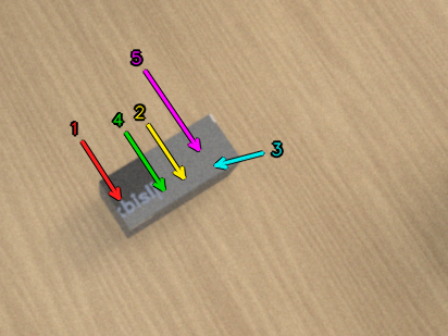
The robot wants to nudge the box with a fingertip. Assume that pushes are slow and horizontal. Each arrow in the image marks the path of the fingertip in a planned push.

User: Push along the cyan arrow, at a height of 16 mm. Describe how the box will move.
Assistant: It slides along with almost no turn.
